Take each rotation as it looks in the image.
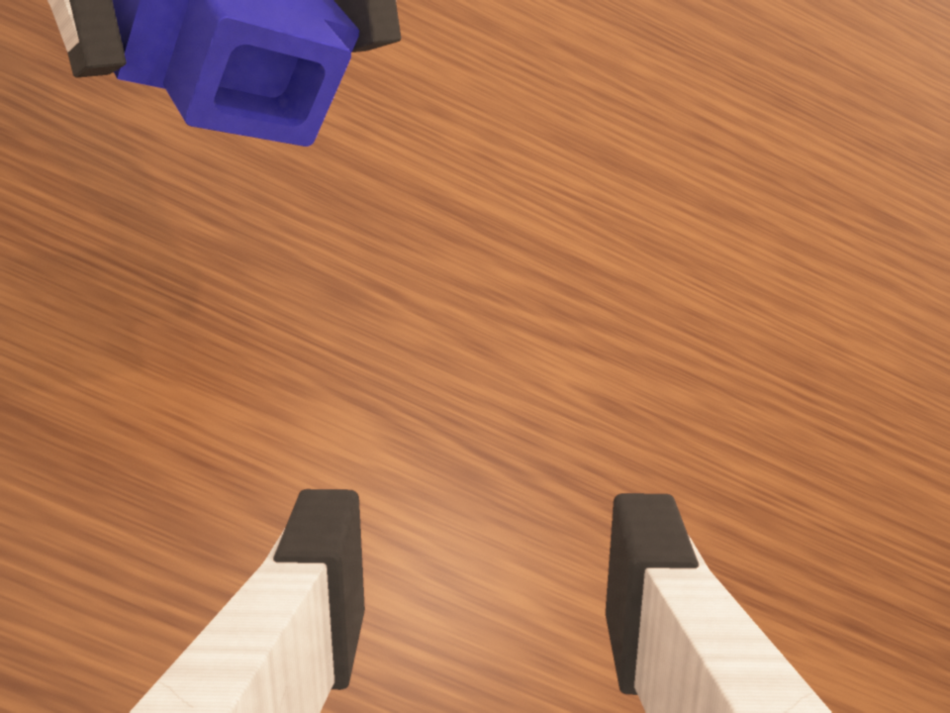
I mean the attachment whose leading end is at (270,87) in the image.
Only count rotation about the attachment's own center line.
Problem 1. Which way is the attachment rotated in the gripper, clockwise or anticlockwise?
clockwise
